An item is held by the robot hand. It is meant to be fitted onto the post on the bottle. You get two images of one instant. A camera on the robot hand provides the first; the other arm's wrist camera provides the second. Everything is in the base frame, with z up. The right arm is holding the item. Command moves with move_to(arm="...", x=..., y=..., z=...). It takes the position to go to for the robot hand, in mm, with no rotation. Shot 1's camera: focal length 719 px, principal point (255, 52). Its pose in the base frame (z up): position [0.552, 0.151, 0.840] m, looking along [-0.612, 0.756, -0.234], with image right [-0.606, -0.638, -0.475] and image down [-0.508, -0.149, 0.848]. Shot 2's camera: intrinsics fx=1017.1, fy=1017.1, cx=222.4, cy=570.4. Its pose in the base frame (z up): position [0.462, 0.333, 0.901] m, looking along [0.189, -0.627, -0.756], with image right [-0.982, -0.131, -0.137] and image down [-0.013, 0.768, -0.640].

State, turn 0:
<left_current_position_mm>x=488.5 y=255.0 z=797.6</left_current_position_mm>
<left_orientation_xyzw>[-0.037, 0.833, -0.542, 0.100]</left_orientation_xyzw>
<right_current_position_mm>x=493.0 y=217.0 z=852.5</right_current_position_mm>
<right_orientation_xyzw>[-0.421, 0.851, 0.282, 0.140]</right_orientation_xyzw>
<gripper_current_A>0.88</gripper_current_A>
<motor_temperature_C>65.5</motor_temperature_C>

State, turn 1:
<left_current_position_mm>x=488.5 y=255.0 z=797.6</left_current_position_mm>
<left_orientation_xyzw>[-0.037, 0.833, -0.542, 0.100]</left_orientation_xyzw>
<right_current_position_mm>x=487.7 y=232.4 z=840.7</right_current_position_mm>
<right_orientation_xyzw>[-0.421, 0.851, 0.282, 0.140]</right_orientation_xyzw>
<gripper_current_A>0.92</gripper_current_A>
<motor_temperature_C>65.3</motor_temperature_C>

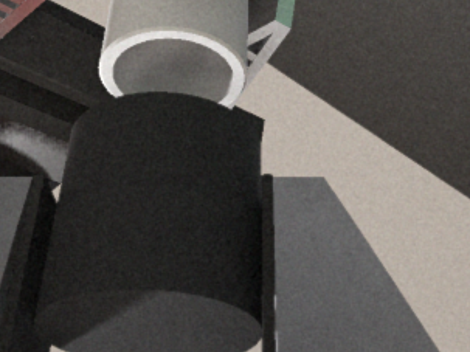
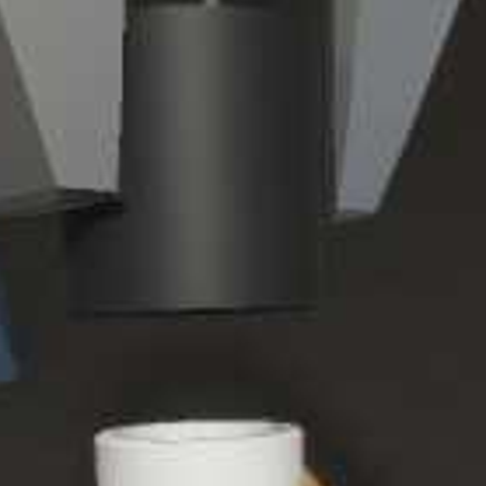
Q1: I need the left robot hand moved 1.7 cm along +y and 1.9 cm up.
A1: move_to(arm="left", x=488.5, y=272.0, z=816.6)

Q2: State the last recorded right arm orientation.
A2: [-0.421, 0.851, 0.282, 0.140]
